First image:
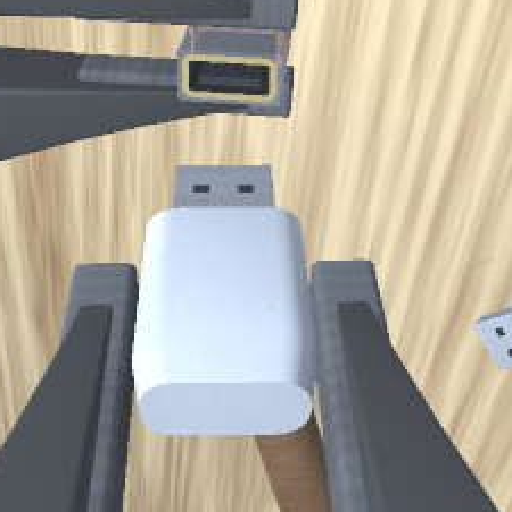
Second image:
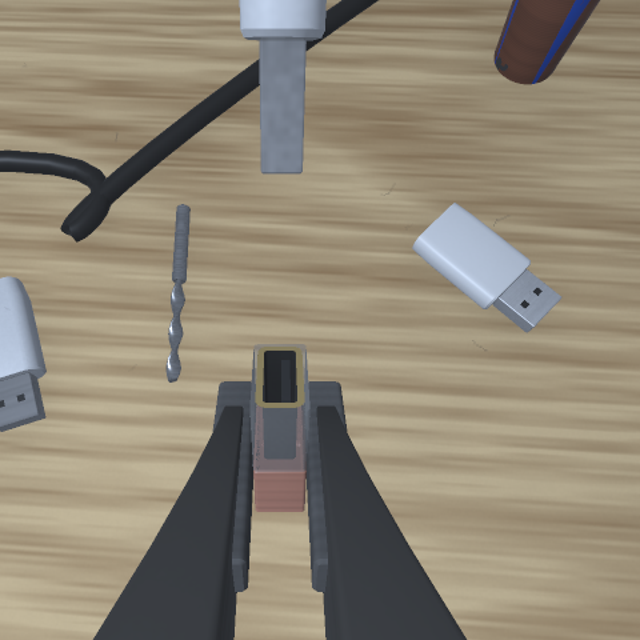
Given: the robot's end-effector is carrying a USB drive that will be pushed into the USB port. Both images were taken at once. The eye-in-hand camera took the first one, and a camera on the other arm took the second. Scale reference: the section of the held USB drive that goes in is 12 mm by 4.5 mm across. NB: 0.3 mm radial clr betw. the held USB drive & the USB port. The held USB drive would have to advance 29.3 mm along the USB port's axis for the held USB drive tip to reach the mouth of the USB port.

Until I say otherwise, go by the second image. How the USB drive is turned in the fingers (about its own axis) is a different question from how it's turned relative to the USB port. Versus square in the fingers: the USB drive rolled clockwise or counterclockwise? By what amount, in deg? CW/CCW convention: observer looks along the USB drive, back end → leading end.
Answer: 0°
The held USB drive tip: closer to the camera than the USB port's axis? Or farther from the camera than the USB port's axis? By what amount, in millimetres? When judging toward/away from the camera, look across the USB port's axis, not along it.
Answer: farther, 3.0 mm
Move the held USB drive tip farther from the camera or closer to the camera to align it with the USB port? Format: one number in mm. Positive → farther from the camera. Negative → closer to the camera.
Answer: -3.0
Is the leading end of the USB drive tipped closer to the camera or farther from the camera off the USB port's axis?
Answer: closer
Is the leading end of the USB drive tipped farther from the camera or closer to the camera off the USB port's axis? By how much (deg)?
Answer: closer, 8°
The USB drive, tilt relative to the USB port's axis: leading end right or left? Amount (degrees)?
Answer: 0°
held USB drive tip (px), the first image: (223, 179)
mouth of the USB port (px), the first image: (228, 78)
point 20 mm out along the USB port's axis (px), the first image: (210, 141)
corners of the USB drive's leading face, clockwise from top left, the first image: (175, 164), (271, 163), (270, 194), (177, 195)
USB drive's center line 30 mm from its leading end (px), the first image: (224, 337)
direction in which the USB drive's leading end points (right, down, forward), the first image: [-0.01, -0.64, 0.77]
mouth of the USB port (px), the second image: (279, 375)
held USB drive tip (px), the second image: (280, 164)
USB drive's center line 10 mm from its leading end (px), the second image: (281, 62)
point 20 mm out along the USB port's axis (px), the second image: (279, 250)
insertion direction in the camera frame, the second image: [0.00, 0.74, 0.67]
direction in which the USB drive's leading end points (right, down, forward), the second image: [-0.01, 0.83, 0.56]
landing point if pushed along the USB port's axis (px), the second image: (280, 363)
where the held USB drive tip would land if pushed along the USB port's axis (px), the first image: (248, 80)
